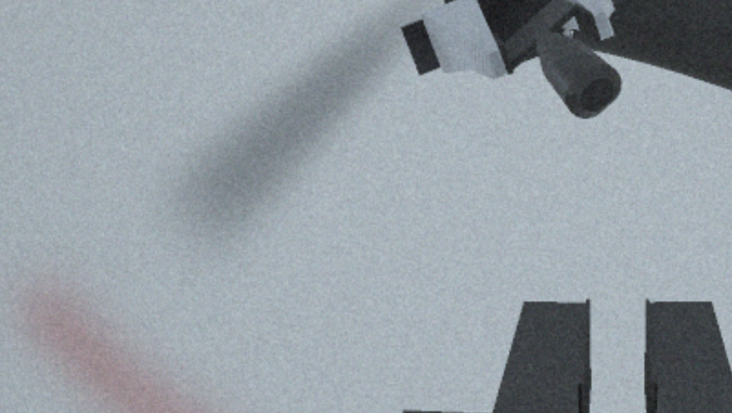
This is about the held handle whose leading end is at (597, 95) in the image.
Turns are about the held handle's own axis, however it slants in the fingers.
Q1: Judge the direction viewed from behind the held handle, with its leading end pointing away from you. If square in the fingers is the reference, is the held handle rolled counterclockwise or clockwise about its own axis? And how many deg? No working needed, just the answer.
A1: clockwise, 22°
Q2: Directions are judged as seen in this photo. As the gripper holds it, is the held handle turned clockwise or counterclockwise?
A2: counterclockwise
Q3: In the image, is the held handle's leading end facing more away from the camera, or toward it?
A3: toward
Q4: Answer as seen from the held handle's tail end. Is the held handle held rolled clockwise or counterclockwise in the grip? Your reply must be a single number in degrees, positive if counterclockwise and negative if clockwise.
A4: -22
